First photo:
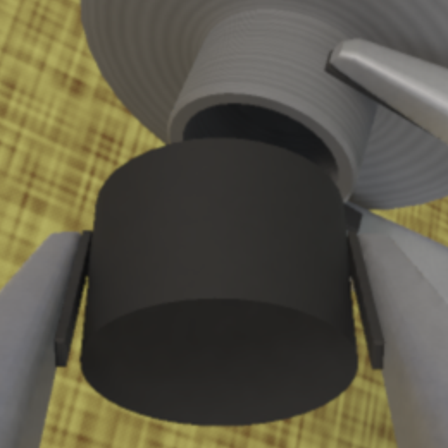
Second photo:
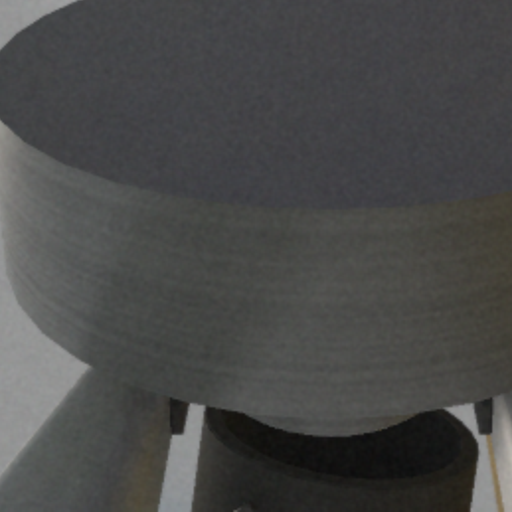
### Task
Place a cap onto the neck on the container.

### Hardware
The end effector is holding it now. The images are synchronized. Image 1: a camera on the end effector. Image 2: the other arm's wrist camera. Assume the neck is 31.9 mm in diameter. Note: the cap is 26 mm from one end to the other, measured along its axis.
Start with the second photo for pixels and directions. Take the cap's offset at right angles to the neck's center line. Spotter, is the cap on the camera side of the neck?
No
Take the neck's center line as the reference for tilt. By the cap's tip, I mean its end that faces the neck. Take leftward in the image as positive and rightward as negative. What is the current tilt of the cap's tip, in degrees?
-8°
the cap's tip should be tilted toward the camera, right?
yes
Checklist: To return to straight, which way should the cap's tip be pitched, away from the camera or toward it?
The tip should be pitched 16° toward the camera.
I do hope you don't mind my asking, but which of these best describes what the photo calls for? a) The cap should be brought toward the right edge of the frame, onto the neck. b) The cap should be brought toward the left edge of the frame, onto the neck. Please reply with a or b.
b
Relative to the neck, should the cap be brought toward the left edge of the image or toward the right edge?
It should be brought toward the left edge.
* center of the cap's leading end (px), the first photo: (219,213)
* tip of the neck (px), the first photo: (259,159)
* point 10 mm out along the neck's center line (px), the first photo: (241,208)
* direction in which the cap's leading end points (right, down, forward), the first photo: [0.01, -0.73, 0.68]
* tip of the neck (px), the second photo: (331,361)
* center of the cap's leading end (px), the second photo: (341,423)
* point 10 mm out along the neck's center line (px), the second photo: (331,423)
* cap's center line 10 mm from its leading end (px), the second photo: (332,493)
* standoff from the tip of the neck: 12 mm
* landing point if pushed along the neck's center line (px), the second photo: (342,350)
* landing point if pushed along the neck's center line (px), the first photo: (241,155)
